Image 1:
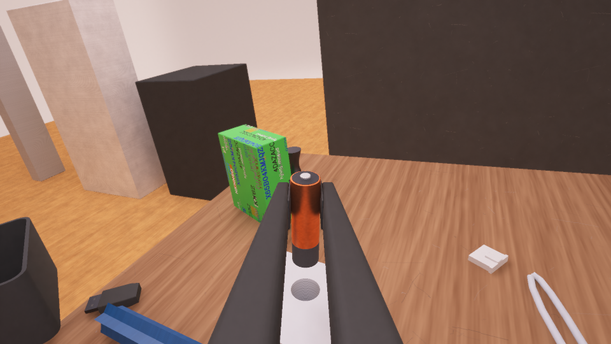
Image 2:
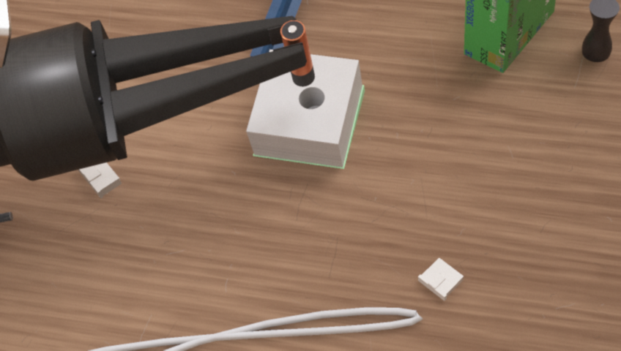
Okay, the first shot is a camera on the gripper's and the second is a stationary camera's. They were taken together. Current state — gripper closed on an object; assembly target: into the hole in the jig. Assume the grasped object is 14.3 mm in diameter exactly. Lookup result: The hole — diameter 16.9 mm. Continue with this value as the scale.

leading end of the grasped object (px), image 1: (305, 258)
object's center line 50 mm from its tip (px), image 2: (292, 29)
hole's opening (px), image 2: (311, 98)
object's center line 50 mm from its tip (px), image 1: (305, 177)
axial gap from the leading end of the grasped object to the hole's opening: 25 mm
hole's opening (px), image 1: (305, 289)
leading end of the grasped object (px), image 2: (303, 77)
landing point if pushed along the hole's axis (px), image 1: (305, 291)
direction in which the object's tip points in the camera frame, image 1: [0.00, 0.88, 0.47]
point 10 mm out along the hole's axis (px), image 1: (305, 276)
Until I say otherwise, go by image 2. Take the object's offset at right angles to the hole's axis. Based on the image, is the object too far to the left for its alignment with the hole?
Yes
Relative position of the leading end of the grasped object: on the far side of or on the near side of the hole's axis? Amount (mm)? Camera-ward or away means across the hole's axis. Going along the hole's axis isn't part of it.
0 mm
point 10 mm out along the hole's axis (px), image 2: (309, 89)
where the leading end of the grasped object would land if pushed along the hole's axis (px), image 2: (308, 98)
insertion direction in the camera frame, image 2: [0.12, 0.47, 0.88]
